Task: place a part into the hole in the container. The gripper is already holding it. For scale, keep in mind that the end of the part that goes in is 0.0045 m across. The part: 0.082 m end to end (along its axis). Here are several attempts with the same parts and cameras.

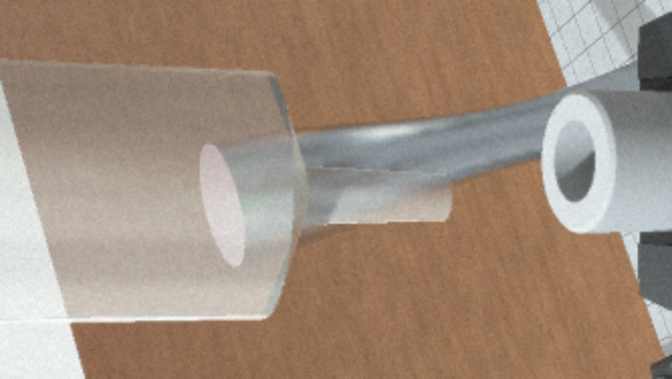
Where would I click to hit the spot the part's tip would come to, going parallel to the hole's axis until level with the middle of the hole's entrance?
(588, 195)
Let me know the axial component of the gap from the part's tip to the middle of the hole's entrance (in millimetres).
13 mm

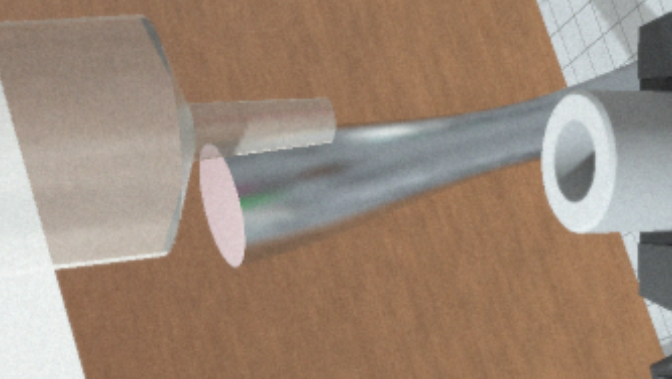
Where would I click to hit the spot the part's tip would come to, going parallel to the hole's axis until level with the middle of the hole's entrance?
(548, 122)
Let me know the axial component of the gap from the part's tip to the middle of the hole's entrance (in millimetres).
20 mm

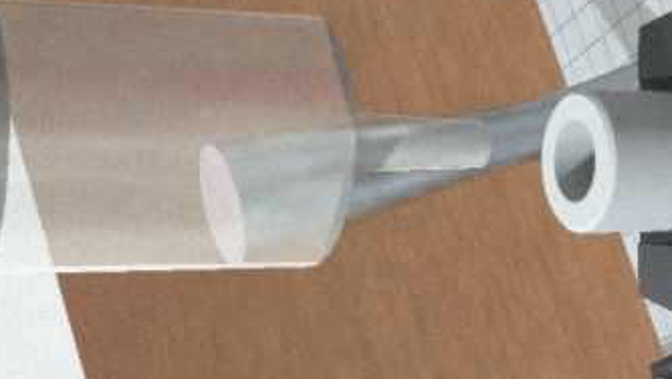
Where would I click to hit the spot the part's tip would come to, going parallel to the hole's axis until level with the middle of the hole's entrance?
(596, 144)
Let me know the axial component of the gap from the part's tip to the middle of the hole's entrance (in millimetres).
11 mm

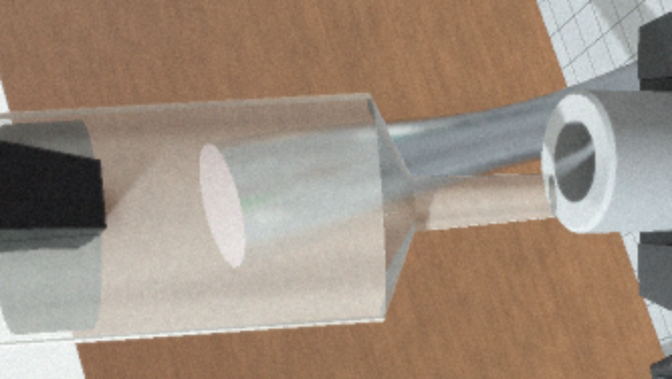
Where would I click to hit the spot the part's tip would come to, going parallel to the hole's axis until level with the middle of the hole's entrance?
(578, 195)
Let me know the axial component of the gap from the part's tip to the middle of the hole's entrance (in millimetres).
2 mm

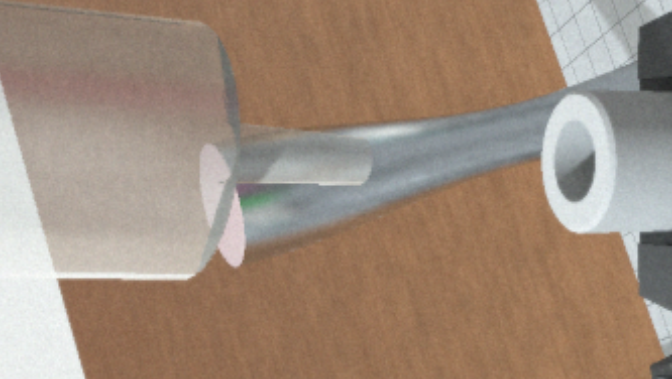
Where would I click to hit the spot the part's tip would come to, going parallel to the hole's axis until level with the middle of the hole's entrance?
(582, 160)
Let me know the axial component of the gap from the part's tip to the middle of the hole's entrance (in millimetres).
20 mm

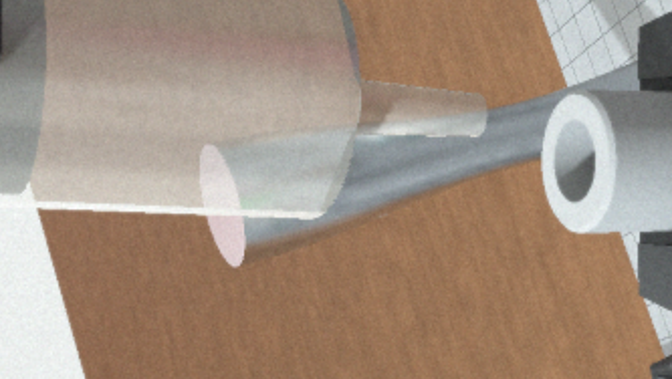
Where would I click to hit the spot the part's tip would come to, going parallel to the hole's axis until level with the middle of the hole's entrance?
(544, 116)
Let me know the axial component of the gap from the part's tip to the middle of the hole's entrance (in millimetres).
6 mm

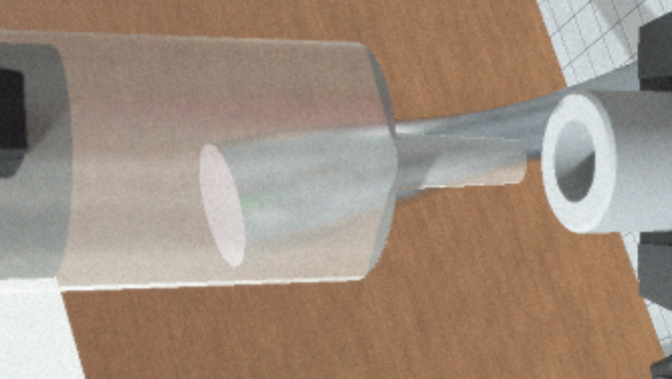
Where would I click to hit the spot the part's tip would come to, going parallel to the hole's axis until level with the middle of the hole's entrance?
(574, 161)
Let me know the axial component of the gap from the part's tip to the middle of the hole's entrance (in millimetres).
5 mm

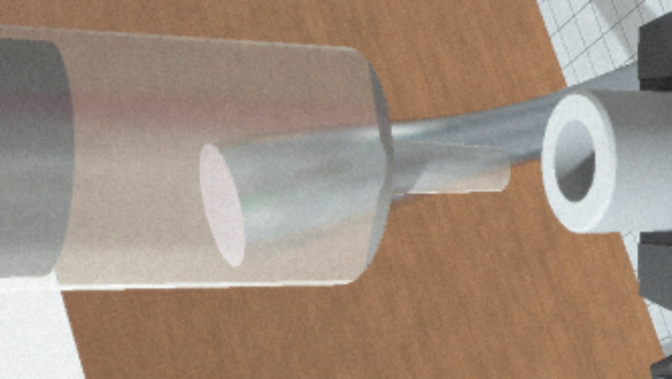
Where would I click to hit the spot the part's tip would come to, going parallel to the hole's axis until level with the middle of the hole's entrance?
(564, 169)
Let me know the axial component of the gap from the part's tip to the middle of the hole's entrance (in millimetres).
6 mm
